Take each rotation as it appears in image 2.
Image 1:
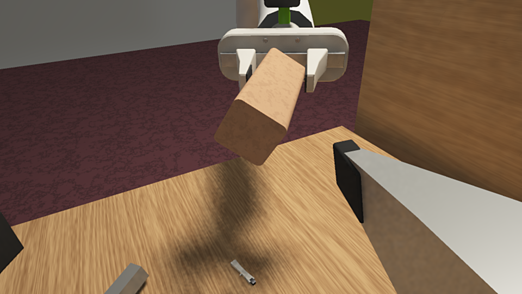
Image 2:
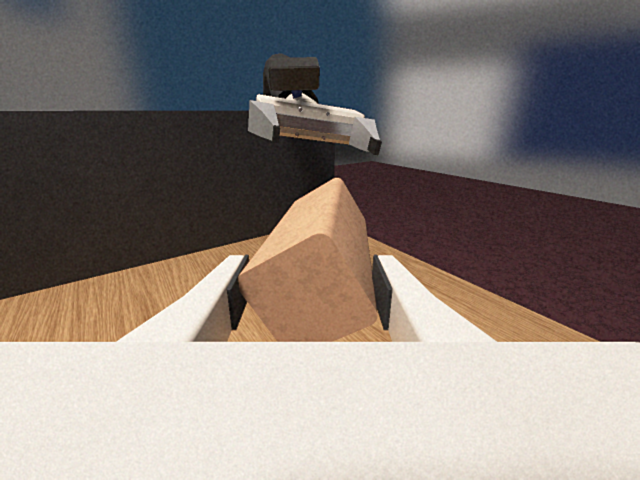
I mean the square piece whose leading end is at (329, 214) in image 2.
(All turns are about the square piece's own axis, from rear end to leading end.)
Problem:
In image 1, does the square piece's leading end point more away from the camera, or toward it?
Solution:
toward

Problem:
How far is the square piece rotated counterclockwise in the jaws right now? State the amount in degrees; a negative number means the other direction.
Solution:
31.6
